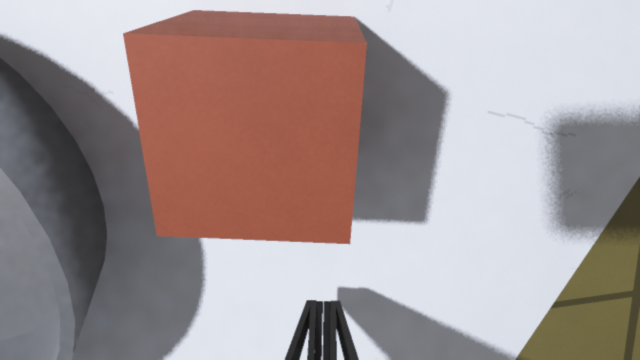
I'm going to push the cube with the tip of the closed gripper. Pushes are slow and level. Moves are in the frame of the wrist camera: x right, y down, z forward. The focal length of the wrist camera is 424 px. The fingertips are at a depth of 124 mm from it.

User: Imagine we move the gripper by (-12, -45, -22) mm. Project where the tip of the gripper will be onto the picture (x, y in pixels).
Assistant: (275, 152)

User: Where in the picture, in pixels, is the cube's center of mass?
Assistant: (264, 116)

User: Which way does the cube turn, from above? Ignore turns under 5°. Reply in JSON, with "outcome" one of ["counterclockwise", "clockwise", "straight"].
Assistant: {"outcome": "straight"}
